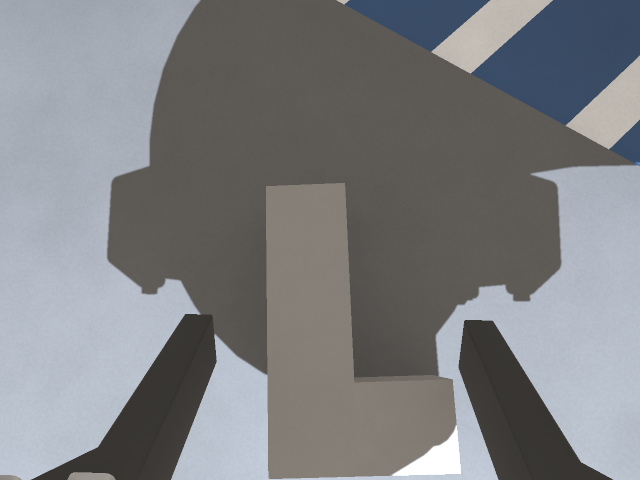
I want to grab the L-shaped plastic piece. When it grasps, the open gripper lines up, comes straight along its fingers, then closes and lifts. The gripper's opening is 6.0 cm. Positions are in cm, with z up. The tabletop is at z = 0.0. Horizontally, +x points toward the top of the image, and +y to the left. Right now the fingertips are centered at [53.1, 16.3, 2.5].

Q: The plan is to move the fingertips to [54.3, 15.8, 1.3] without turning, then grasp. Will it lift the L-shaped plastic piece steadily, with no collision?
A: Yes

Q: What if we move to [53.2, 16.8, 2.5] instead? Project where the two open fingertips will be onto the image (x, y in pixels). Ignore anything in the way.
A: [195, 334] and [440, 339]

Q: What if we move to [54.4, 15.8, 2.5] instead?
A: [238, 285] and [479, 289]
